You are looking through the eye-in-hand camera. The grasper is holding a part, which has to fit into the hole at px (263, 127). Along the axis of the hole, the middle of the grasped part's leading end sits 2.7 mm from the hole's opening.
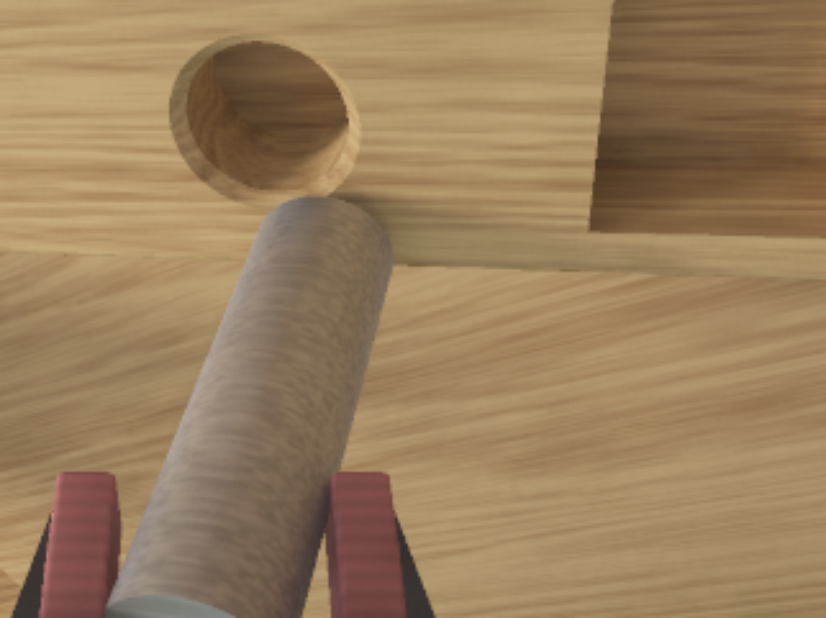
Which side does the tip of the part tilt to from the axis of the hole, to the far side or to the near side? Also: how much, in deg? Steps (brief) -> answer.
If it were straight, the part would be seen about 39° from end-on
It's seen about 40° from end-on
Its rear end leans 40 - 39 = 1° to the far side, so its tip points to the near side
So: 1° to the near side

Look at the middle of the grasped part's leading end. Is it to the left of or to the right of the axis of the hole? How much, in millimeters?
14.6 mm right

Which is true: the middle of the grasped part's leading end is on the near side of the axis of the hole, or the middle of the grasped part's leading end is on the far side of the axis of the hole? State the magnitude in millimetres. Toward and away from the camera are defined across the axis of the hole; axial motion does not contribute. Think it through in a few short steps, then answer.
Tip at [323, 254], hole at [263, 127]
Gap along the axis ≈ 2.7 mm
Pushed straight in, it lands at [327, 243]
Its miss has a component of 86.5 px to the far side
Scale that way ≈ 5.66 px/mm
Offset = 86.5 / 5.66 = 15.3 mm
So: 15.3 mm to the far side

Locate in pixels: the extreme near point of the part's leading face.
[346, 201]

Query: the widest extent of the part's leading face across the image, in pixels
140

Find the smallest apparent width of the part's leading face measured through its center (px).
108

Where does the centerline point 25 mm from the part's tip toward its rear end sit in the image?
[285, 369]

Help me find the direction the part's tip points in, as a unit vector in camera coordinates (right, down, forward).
[0.27, -0.73, 0.64]

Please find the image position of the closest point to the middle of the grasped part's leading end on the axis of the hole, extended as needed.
[258, 138]

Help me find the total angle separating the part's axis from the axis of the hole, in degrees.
1
